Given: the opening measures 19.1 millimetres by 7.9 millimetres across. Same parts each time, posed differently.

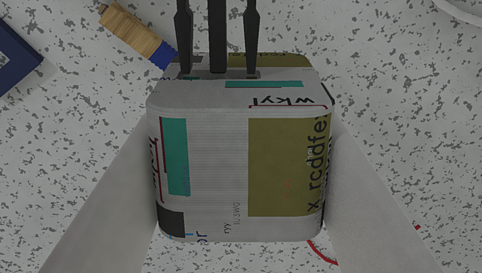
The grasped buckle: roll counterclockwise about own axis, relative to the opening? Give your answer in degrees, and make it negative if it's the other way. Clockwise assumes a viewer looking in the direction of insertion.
0
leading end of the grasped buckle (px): (218, 69)

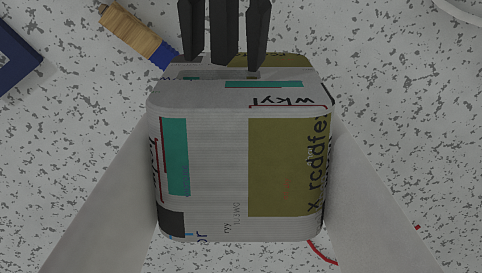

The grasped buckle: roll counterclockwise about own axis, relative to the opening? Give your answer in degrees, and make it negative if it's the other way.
-20
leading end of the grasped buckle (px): (225, 59)
